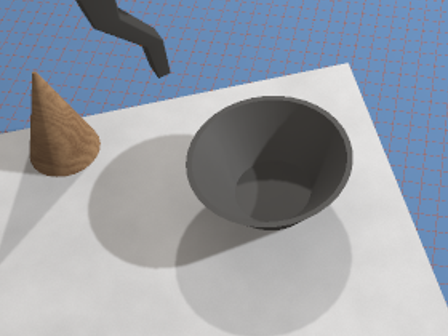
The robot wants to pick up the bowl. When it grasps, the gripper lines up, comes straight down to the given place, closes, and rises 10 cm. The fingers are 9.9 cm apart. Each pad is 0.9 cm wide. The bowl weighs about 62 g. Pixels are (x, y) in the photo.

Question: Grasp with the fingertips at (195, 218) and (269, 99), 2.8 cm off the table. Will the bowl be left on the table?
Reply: No
